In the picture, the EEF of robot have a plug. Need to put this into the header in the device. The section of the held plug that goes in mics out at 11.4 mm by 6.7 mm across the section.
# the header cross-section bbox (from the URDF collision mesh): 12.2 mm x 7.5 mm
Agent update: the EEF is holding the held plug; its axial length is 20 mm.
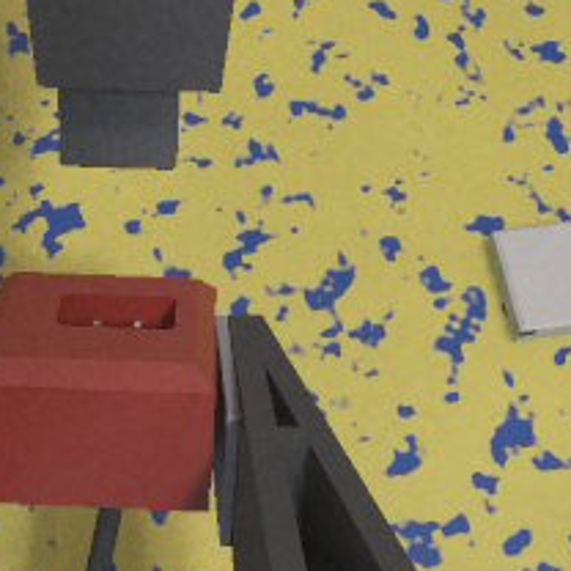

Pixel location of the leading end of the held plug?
(119, 156)

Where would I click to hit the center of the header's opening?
(117, 310)

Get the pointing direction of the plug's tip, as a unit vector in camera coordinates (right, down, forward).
[-0.02, 0.87, 0.50]

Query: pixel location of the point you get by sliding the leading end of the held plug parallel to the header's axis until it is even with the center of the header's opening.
(117, 310)

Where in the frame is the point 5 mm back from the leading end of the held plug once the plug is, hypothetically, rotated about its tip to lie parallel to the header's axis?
(119, 107)

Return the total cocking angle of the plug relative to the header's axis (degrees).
0
